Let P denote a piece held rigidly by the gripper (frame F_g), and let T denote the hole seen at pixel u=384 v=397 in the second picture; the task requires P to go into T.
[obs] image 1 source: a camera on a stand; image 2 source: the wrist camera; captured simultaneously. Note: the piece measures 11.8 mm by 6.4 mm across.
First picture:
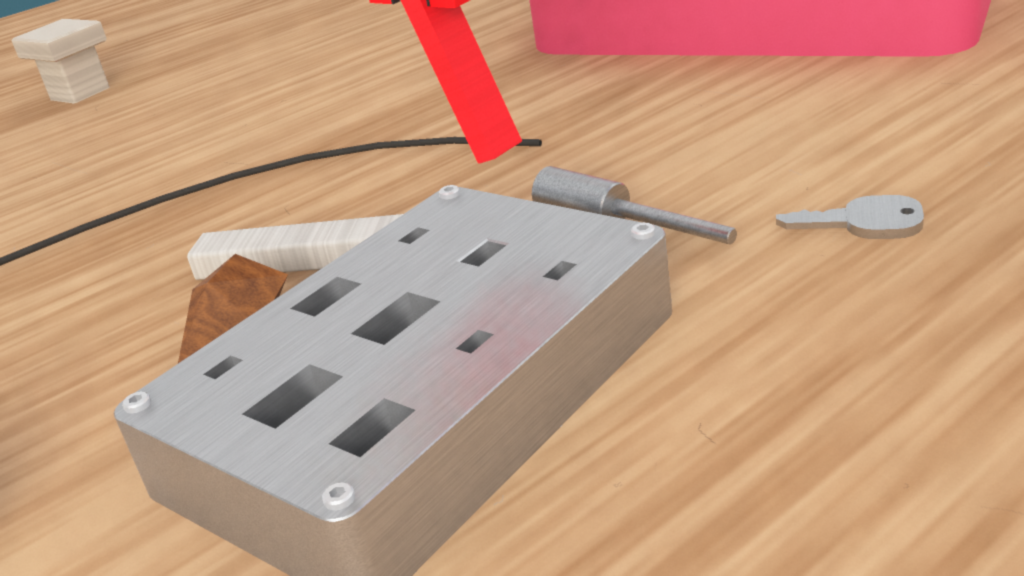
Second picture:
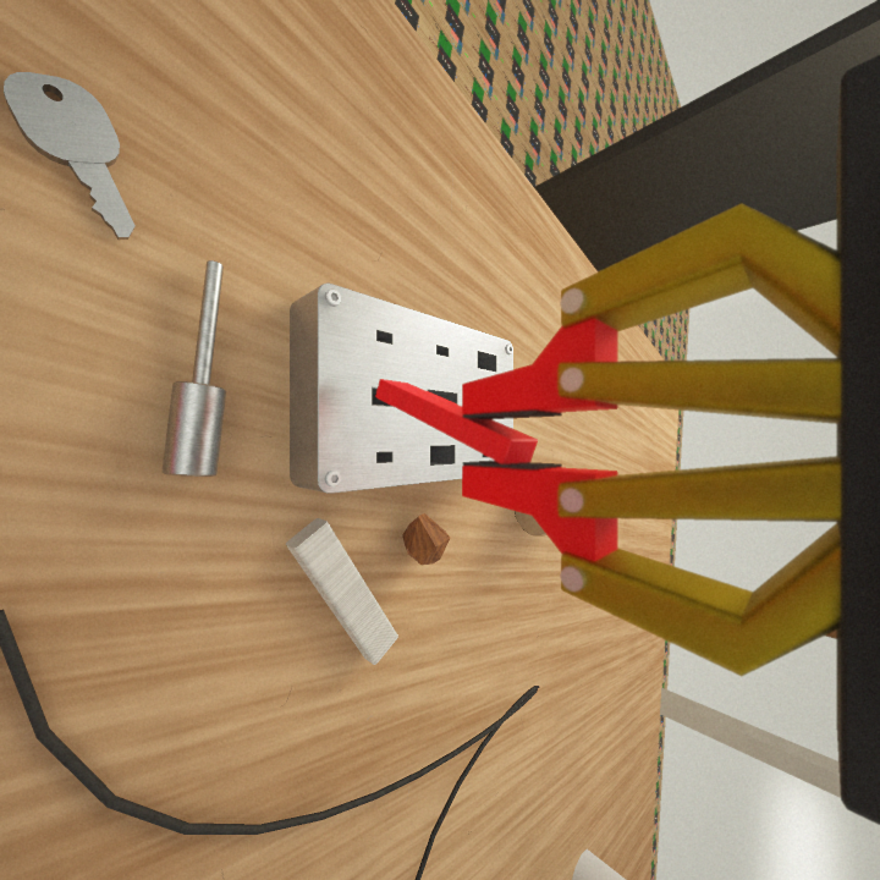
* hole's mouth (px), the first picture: [482, 252]
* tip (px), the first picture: [500, 152]
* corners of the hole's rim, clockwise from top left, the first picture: [458, 260], [487, 239], [506, 243], [478, 265]
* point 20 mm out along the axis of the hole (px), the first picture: [469, 183]
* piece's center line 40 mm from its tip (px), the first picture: [433, 8]
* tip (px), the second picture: [391, 389]
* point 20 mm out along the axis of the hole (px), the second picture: [416, 393]
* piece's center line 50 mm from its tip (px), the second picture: [501, 442]
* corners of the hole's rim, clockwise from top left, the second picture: [372, 387], [396, 390], [396, 406], [372, 404]
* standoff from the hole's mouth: 22.4 mm
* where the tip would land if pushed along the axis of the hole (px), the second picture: [356, 394]
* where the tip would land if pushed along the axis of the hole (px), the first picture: [513, 228]

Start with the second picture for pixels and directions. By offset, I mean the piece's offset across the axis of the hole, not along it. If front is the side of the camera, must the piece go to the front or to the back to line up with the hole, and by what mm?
To the back, 13.5 mm.

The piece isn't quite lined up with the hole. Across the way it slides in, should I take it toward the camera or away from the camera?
away

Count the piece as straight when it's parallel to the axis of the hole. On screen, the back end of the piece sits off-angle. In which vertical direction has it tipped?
Down

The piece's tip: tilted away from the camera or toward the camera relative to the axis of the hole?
away

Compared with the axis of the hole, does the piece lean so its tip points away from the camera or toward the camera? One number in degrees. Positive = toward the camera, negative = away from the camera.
-5.1

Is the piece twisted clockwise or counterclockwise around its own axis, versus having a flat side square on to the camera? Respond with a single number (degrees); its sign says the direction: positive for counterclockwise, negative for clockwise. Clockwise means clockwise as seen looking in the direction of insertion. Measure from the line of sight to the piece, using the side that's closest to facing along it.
15.2

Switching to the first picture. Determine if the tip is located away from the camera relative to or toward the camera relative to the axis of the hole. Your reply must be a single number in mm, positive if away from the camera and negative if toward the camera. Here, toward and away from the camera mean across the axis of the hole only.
10.2

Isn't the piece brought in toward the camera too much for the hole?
No
